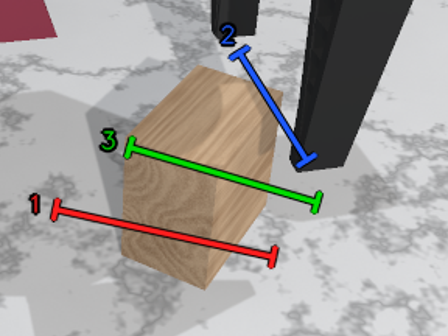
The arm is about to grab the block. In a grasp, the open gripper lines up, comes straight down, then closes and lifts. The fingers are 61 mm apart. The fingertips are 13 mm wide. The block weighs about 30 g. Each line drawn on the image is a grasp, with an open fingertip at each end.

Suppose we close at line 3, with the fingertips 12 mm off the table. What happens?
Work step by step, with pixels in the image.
Open fingertips: (129, 147) and (316, 202)
Way in: clear.
The fingers overlap it by 31 mm from their tips.
Width at the pads: 28 mm
Once gripped, the pads press on it about 5° from head-on.
Weight: about 30 g
Center of mass: (201, 174), 15 mm horizontally from the middle of where it's gripped
The pads can hold that.
Answer: It's held firmly, and lifts cleanly.
